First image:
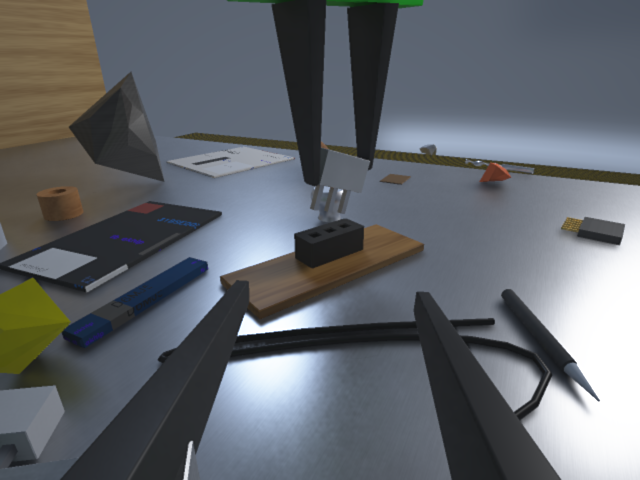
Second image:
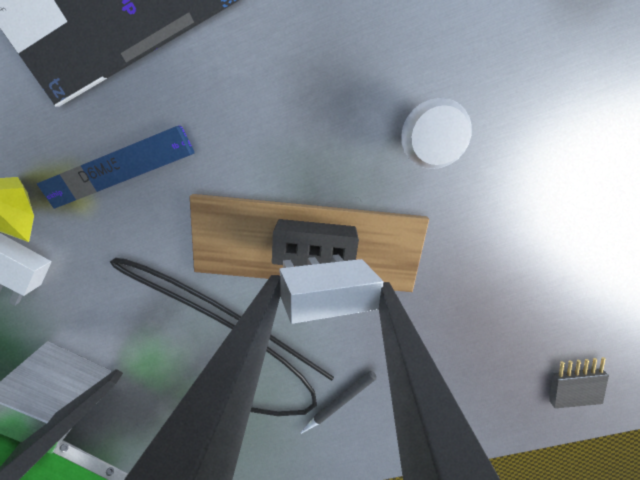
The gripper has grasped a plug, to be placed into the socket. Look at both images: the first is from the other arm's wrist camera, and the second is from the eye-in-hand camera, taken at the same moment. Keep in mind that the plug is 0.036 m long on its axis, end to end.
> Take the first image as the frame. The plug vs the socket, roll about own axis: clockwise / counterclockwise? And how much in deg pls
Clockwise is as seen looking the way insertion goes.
3° counterclockwise

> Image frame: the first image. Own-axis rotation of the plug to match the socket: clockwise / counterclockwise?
Clockwise

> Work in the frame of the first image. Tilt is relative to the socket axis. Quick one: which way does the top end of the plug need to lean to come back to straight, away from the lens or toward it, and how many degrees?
Toward the lens, 13°

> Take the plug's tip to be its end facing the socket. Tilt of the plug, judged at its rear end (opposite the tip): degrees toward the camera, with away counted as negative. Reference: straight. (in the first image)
-13°

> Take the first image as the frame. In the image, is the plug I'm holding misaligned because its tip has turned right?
No
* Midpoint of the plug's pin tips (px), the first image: (327, 211)
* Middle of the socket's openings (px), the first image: (329, 229)
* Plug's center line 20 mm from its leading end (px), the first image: (336, 180)
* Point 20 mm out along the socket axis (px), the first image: (329, 200)
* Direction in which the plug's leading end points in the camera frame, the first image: [-0.25, 0.95, 0.20]
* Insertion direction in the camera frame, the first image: [0.01, 0.91, 0.41]
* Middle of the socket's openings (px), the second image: (314, 251)
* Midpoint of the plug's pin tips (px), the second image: (311, 260)
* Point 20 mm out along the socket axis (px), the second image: (312, 269)
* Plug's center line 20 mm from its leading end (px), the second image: (324, 281)
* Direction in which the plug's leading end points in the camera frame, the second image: [-0.31, -0.38, 0.87]
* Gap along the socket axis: 13 mm
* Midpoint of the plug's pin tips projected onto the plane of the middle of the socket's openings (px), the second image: (312, 249)
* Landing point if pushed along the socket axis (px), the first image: (327, 230)

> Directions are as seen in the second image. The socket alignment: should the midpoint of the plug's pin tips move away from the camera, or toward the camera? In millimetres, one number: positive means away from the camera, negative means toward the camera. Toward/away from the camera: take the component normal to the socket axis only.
1

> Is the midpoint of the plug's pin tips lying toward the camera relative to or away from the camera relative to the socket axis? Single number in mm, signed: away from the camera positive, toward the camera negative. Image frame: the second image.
-1
